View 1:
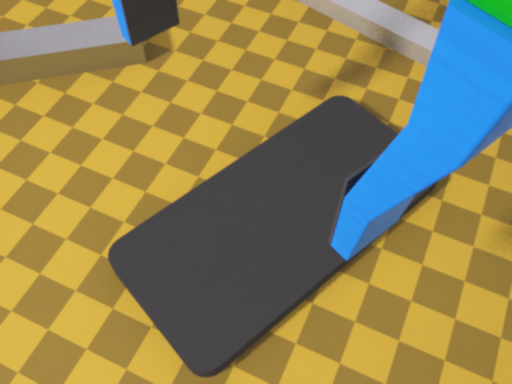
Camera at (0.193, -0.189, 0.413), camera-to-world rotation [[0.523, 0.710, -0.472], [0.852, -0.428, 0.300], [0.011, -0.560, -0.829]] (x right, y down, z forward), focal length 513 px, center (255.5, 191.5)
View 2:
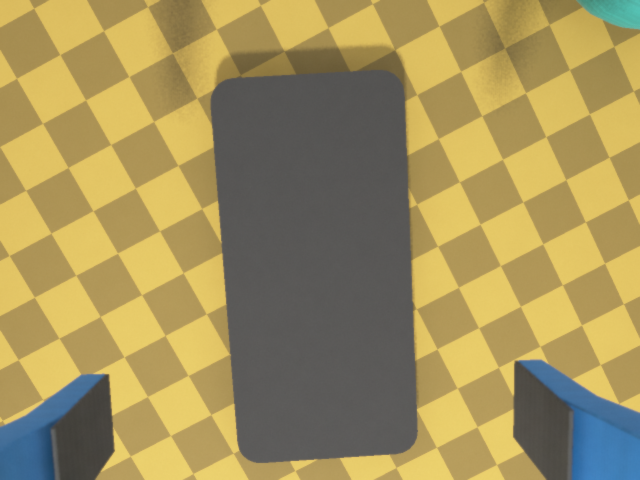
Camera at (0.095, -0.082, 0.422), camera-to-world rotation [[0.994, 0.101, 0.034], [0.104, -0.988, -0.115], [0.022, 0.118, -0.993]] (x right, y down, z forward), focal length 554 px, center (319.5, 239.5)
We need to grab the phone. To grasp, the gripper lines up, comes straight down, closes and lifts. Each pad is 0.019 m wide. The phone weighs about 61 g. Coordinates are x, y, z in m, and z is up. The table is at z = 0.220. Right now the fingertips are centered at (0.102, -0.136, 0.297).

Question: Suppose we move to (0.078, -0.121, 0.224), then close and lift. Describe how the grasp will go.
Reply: A finger hits the phone on the way in.

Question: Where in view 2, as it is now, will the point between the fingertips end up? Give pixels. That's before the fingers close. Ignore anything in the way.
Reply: (249, 275)

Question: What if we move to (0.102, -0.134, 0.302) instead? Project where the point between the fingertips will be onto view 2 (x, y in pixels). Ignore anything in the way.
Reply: (315, 406)

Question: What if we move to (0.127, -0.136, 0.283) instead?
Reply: (410, 393)

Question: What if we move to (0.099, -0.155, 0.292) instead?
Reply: (293, 471)

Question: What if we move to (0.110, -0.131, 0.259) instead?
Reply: (339, 339)

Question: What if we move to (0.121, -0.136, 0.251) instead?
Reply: (372, 351)

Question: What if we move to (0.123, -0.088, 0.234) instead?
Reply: (387, 199)

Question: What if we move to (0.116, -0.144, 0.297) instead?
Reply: (369, 444)
